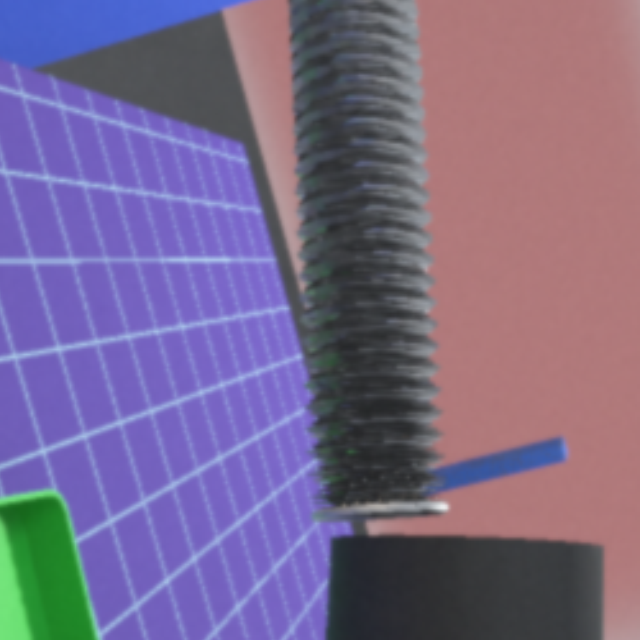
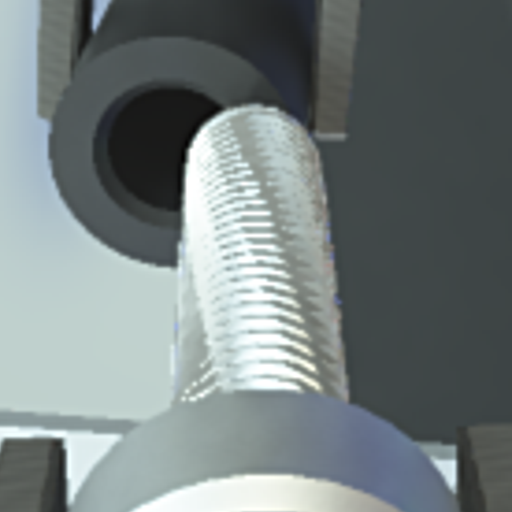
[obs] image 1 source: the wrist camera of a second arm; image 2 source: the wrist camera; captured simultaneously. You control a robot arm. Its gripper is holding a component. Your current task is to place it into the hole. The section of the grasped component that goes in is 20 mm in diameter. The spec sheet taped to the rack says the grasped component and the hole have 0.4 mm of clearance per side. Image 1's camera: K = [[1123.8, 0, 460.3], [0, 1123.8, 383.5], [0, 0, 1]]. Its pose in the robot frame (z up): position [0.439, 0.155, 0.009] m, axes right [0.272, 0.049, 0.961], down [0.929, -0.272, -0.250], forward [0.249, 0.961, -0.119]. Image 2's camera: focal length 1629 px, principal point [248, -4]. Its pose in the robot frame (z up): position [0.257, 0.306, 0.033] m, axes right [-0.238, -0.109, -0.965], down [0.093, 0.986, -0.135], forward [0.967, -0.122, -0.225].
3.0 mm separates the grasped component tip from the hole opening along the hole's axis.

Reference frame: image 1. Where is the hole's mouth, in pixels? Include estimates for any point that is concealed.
[467, 542]
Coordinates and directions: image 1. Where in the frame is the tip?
[379, 518]
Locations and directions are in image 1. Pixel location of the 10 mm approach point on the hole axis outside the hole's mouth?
[469, 472]
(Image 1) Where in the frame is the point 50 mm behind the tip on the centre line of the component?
[361, 176]
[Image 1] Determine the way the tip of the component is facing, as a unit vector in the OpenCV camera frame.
[0.06, 0.99, -0.14]
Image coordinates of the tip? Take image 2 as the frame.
[253, 165]
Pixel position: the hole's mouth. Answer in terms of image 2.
[173, 155]
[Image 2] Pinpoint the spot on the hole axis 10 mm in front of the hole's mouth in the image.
[164, 184]
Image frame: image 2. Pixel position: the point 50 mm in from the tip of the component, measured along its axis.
[258, 328]
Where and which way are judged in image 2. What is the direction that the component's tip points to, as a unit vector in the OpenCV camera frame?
[-0.01, -0.29, 0.96]
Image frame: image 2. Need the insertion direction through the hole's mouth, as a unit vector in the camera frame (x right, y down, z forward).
[0.09, -0.33, 0.94]
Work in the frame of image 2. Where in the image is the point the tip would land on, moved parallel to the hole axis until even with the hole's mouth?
[255, 156]
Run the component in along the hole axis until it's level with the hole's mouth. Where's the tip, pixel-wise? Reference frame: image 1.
[378, 539]
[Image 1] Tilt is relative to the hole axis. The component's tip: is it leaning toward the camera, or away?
away
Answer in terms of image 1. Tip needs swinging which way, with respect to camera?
Toward the camera.
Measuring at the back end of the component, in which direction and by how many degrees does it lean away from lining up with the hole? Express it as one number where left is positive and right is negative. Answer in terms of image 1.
+6°
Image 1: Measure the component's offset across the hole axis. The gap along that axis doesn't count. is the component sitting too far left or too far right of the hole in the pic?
too far left
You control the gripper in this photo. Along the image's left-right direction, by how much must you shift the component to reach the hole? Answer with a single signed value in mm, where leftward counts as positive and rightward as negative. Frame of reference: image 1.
-12.4 mm
